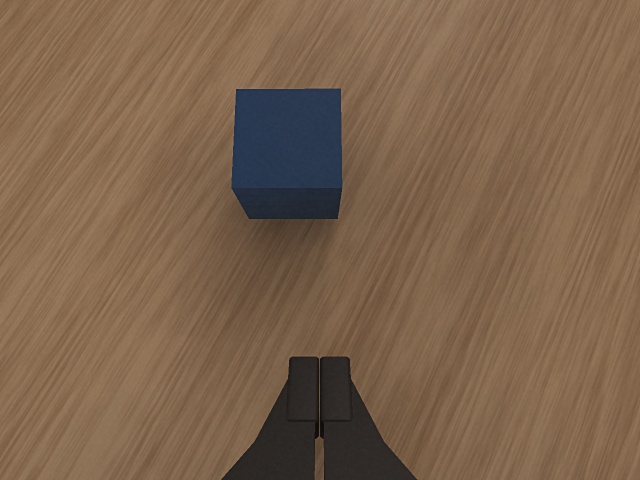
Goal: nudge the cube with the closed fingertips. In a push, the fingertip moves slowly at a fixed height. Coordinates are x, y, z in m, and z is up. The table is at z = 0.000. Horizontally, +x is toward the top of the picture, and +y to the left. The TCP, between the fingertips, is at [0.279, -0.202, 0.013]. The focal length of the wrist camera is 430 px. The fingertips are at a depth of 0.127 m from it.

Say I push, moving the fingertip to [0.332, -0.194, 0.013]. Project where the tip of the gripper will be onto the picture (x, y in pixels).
[294, 194]

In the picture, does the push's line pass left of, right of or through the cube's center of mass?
Through it

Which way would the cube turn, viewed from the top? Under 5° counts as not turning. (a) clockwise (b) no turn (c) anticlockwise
b
